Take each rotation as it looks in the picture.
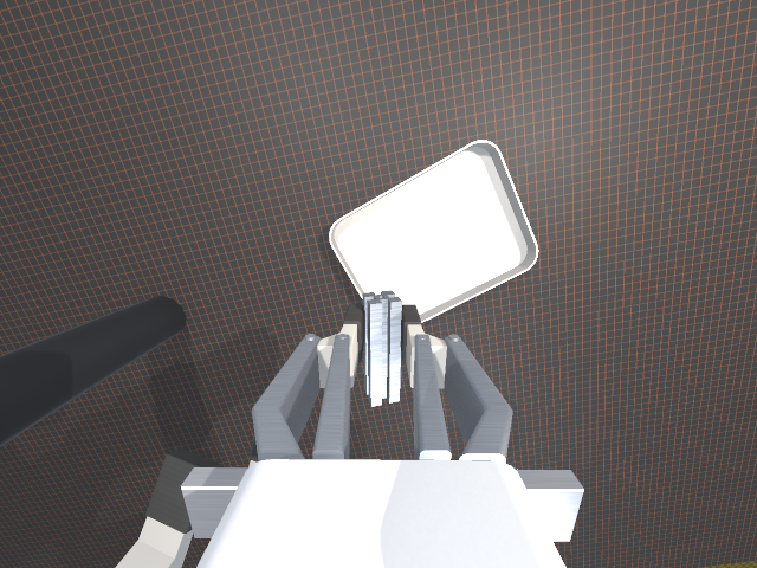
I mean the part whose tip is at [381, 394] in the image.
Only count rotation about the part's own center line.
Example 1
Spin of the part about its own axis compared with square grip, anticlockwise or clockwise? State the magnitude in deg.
anticlockwise, 17 deg
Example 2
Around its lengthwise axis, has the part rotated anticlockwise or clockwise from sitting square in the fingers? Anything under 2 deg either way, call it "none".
anticlockwise
